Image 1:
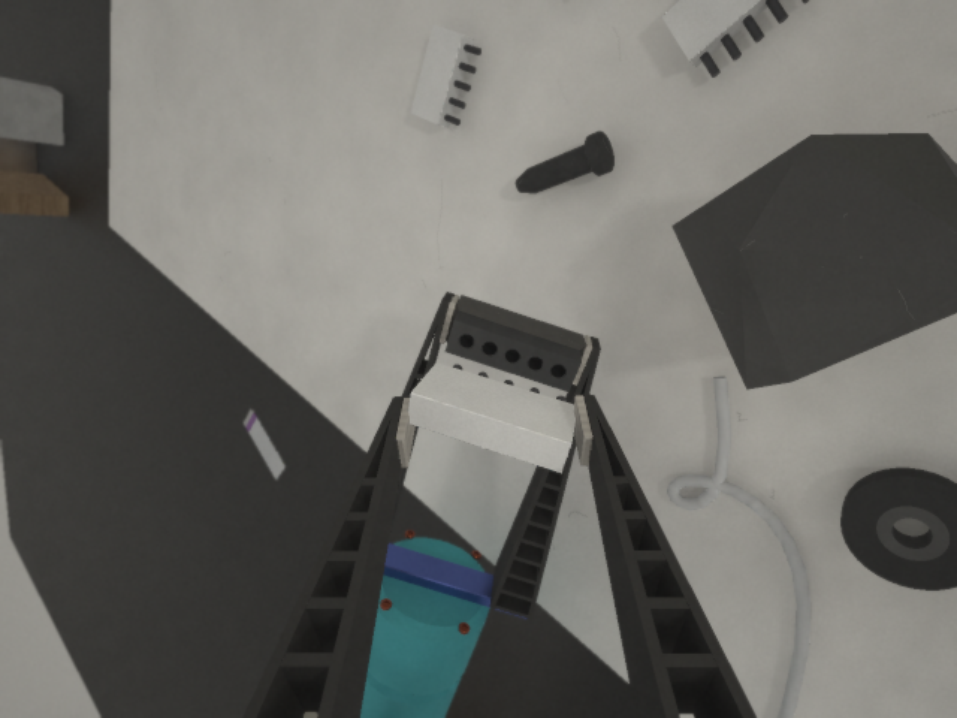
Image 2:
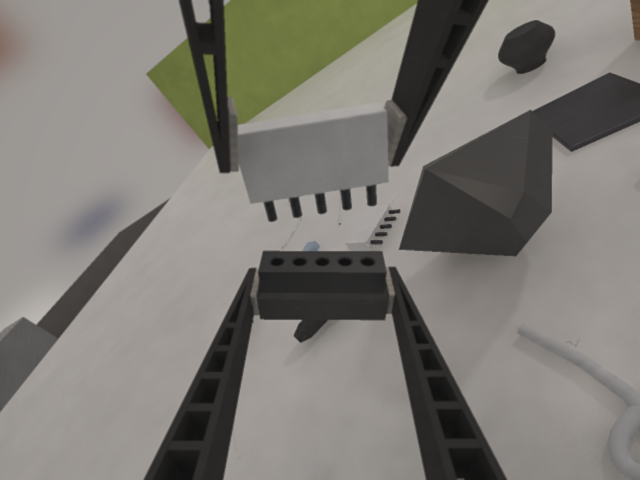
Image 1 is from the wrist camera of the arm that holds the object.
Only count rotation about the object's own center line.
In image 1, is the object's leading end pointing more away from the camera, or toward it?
Away
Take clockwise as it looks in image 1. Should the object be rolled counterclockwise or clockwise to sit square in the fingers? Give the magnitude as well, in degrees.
Counterclockwise, 13.6°
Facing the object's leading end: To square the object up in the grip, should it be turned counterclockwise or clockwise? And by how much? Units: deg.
Clockwise, 13.6°
